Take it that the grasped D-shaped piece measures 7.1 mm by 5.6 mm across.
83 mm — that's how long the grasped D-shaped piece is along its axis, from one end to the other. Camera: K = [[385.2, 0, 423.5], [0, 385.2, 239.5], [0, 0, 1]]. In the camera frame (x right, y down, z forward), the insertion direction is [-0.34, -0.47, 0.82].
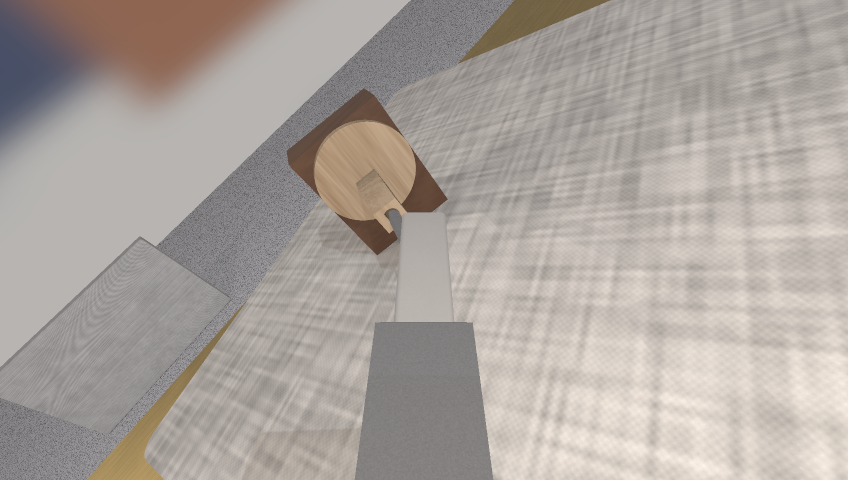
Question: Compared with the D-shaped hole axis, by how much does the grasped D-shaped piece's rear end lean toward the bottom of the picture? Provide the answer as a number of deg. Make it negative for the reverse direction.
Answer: -8

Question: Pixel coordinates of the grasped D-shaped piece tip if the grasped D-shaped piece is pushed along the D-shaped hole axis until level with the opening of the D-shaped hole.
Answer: (389, 210)

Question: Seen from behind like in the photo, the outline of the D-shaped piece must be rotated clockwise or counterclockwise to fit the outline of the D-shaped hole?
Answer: counterclockwise

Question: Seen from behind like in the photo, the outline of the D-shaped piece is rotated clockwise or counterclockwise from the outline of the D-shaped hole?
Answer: clockwise

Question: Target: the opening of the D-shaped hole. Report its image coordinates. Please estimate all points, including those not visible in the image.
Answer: (392, 216)

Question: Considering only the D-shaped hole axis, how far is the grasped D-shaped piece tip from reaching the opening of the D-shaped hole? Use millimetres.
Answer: 7.4 mm

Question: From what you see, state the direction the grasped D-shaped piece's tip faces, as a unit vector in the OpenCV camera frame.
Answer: [-0.24, -0.35, 0.91]

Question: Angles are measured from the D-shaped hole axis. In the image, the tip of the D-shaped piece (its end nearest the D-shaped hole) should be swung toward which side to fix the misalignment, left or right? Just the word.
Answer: left

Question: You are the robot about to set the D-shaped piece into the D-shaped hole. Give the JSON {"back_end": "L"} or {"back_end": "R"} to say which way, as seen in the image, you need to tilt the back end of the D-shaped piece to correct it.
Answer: {"back_end": "R"}

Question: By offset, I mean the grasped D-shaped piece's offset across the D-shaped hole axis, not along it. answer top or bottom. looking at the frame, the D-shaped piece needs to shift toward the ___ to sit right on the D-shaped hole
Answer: bottom

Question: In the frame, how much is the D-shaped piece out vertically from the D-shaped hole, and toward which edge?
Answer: 3.1 mm, toward the top edge

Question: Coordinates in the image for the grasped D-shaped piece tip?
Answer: (393, 217)
